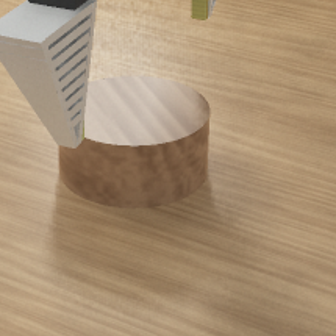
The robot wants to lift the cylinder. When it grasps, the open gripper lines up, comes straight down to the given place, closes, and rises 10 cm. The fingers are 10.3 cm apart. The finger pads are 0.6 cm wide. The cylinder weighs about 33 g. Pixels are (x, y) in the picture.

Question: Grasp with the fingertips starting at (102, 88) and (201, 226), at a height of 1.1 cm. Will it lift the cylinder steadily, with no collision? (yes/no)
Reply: yes
